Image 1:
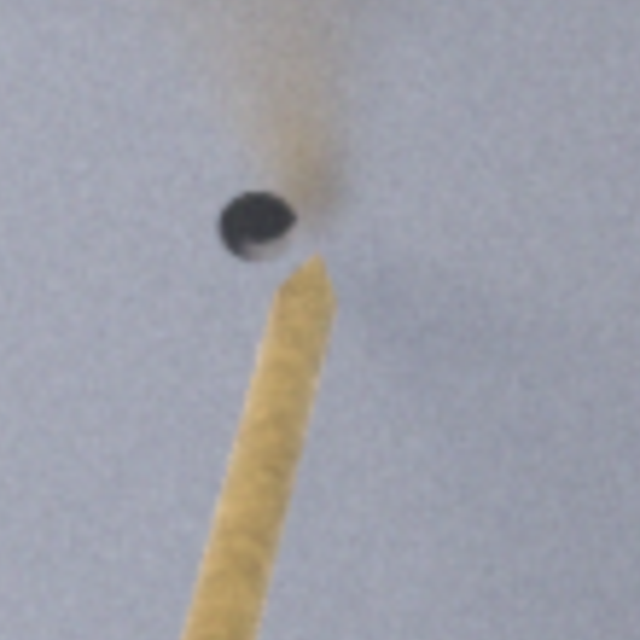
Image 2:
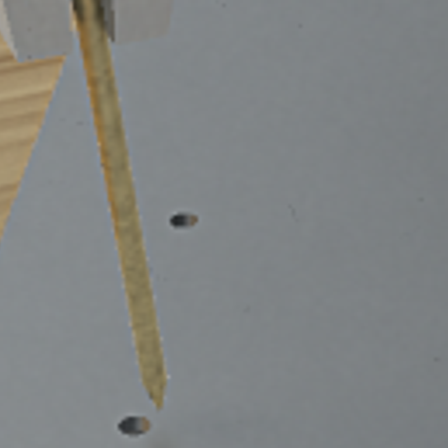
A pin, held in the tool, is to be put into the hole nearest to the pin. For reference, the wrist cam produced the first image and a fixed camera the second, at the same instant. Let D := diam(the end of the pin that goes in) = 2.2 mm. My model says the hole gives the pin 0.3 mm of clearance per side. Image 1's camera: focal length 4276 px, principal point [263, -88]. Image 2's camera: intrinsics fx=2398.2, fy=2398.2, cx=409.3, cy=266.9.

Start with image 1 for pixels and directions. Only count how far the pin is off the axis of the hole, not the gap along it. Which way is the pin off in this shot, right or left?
It's off to the right.
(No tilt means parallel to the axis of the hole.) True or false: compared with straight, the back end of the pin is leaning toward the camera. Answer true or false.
false
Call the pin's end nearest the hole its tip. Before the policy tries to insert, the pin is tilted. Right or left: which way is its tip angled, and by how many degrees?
Right, 6 degrees
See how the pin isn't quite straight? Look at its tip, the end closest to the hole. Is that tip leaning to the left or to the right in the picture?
Right
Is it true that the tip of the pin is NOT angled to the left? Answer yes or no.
yes
